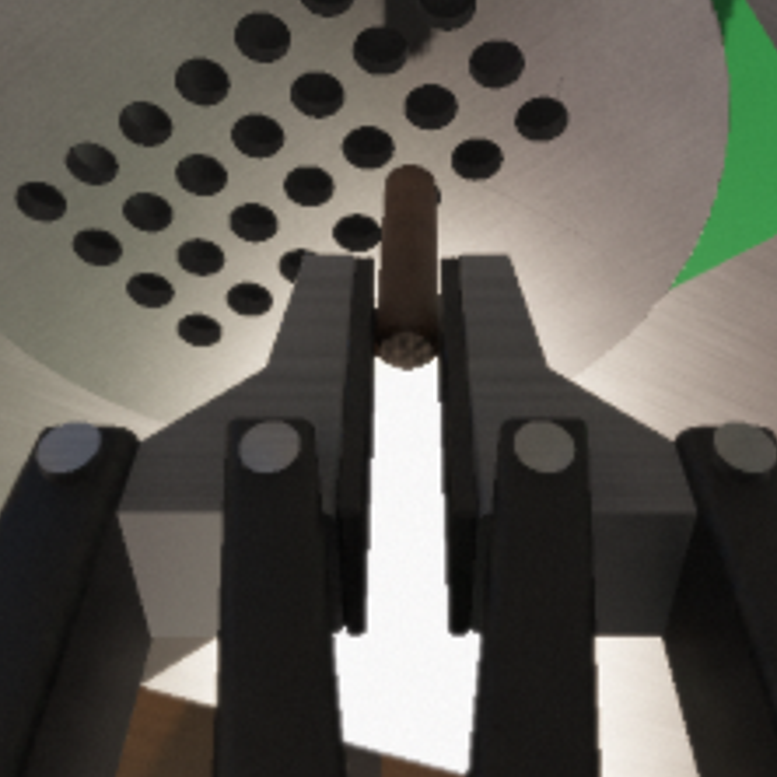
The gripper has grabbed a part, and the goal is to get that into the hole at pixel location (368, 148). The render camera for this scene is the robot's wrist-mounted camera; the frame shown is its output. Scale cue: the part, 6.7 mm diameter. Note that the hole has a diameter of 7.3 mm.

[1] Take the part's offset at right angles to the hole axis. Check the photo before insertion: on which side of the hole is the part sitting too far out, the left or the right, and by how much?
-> The right, 6 mm
